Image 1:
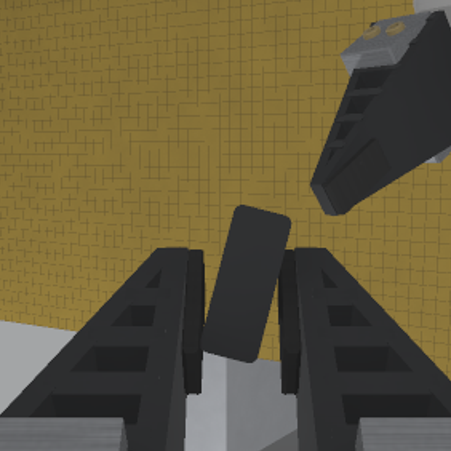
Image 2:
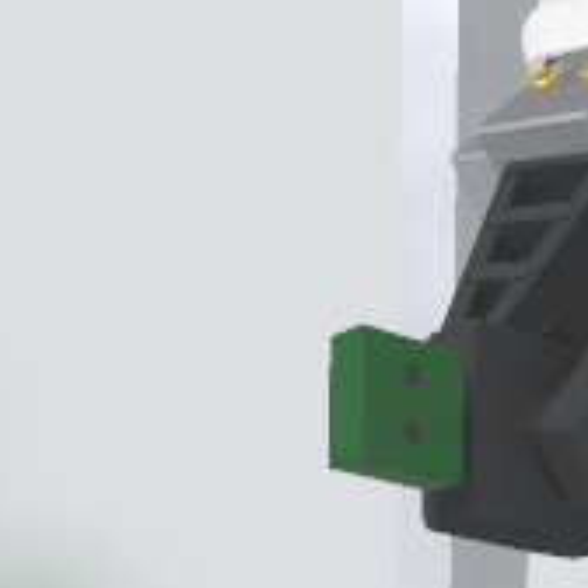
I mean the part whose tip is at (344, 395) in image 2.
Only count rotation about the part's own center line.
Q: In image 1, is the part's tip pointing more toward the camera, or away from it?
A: Away
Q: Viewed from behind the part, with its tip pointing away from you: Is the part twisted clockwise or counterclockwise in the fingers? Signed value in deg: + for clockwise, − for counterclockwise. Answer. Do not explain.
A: 14
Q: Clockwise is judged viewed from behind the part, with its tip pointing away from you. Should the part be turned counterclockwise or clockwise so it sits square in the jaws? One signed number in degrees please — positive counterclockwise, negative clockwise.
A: 14
